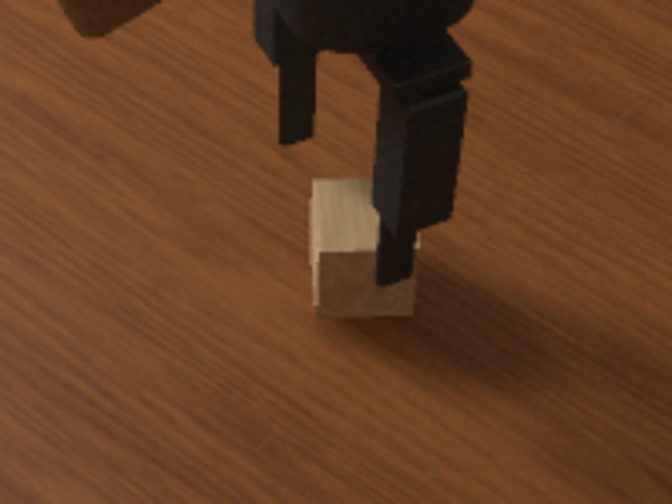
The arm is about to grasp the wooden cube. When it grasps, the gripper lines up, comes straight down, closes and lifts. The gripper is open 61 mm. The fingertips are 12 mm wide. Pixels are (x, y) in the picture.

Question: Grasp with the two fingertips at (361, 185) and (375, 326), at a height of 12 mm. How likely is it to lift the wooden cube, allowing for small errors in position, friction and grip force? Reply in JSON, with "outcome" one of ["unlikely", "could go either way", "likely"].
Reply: {"outcome": "likely"}
